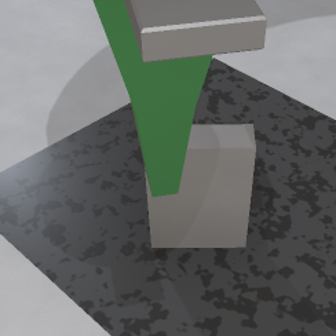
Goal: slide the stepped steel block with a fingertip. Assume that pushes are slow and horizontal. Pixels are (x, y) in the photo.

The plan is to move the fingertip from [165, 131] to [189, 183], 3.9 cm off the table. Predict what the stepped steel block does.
It slides, and turns counterclockwise by about 20° (seen from above).
